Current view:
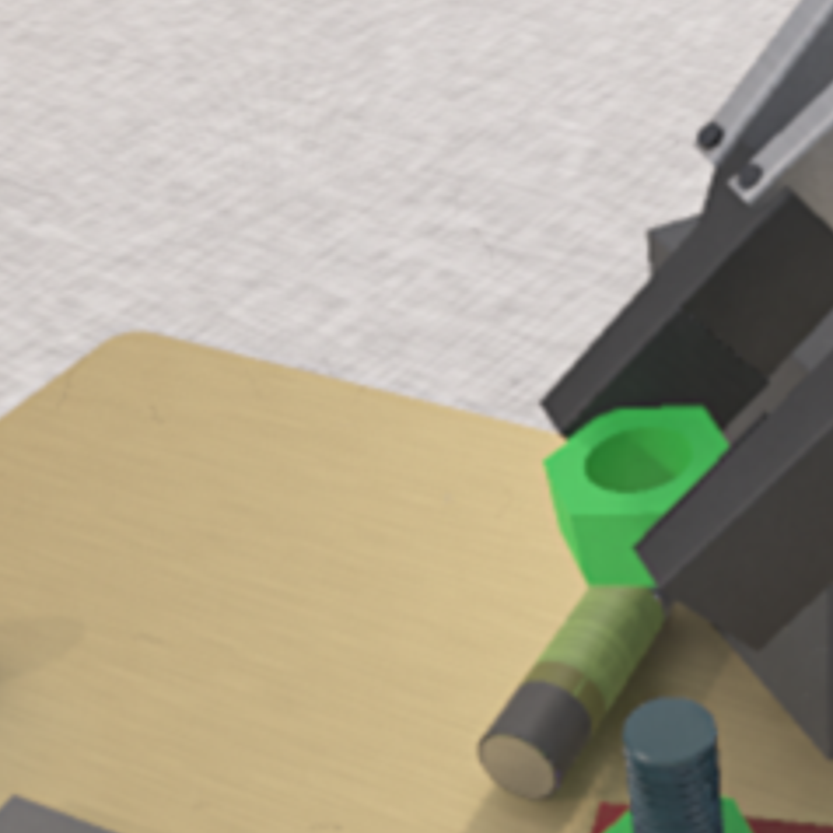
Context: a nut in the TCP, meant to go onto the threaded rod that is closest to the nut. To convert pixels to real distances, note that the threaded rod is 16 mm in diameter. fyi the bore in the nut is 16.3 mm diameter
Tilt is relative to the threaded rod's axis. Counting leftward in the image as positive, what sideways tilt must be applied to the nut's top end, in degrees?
-5°
